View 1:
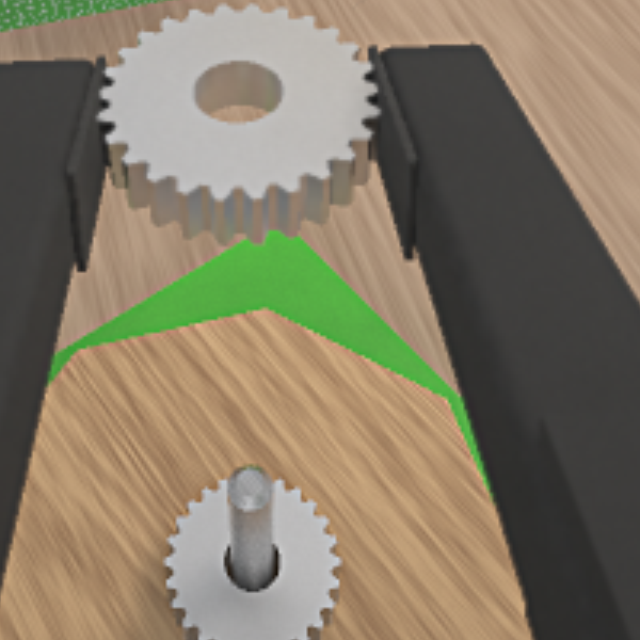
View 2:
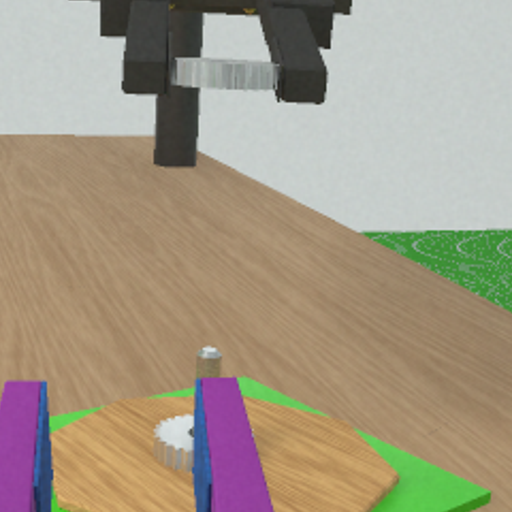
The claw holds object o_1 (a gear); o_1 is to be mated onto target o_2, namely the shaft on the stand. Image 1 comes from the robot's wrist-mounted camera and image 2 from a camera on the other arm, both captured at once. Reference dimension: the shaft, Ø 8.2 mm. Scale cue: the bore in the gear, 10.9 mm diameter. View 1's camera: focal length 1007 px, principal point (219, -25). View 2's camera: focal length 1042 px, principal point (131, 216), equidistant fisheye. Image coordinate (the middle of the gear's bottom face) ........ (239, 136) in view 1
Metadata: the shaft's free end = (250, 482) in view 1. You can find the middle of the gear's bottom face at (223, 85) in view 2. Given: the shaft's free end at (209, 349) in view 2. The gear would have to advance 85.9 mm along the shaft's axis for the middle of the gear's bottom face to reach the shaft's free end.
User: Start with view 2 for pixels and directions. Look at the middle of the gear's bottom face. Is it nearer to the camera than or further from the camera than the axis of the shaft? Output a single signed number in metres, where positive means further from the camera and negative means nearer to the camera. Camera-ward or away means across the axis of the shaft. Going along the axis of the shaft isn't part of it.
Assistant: 0.000
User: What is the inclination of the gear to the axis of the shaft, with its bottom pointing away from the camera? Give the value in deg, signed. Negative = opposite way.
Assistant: 0
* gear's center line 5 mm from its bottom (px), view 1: (238, 106)
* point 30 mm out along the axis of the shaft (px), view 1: (247, 386)
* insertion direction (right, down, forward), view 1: [0.03, 0.81, 0.59]
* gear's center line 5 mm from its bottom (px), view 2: (224, 69)
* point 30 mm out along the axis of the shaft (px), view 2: (214, 260)
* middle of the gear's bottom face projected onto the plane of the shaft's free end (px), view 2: (209, 348)
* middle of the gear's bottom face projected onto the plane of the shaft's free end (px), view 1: (250, 485)
